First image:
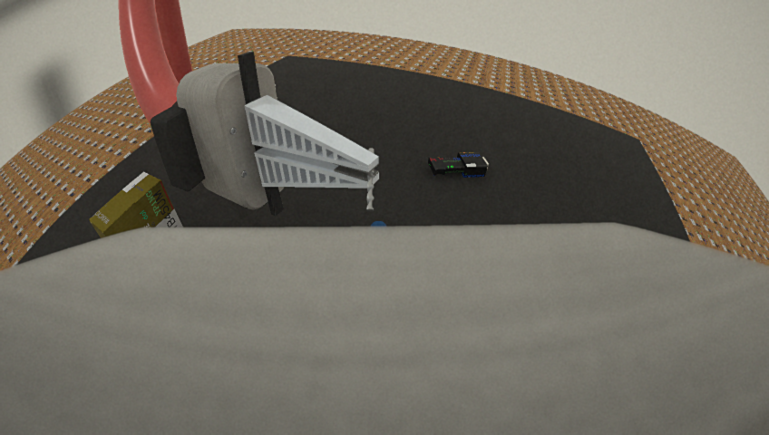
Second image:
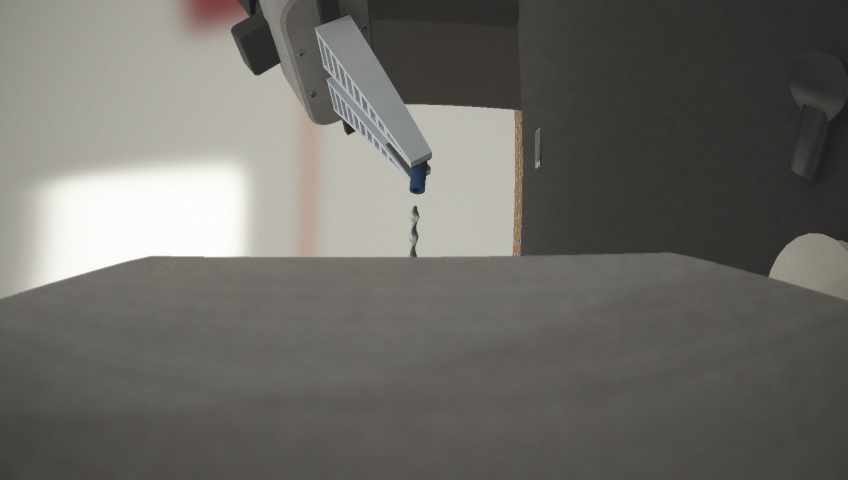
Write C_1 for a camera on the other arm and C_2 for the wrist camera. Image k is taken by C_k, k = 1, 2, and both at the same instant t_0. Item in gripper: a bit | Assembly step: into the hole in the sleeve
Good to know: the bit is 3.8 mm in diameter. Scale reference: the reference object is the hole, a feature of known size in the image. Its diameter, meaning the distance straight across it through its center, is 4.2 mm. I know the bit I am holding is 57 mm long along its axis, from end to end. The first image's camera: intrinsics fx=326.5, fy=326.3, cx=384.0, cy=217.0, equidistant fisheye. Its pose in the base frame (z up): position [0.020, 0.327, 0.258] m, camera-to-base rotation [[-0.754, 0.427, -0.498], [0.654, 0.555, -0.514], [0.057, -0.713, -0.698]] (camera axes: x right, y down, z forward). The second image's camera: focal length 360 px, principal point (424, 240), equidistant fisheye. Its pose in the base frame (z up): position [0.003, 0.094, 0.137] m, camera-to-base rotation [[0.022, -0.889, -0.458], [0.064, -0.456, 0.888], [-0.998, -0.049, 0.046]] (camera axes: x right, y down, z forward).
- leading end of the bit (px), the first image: (370, 210)
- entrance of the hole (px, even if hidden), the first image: (378, 226)
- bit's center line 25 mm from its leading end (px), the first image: (370, 180)
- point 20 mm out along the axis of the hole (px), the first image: (378, 197)
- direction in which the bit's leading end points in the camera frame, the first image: [0.02, 0.68, -0.73]
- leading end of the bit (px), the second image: (415, 207)
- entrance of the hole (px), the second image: (417, 190)
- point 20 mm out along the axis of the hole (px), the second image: (413, 230)
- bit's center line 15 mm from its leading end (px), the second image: (413, 239)
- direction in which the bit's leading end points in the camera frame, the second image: [0.03, -0.92, 0.39]
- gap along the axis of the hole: 0.0111 m
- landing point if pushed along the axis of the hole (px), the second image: (417, 185)
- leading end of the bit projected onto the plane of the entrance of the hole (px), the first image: (370, 226)

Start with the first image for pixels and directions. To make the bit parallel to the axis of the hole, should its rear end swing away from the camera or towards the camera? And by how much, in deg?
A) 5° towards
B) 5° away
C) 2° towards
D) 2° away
C

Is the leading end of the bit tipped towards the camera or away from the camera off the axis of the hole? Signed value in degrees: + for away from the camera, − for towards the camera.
-2

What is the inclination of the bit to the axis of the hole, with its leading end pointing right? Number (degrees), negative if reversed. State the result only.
0

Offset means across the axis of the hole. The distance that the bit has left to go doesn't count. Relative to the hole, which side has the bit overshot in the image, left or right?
Left

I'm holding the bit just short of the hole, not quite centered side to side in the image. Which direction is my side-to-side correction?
Rightward.

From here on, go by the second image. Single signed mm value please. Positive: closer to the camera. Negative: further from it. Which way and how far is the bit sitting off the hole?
3.9

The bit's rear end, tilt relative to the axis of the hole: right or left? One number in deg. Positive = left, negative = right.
-2
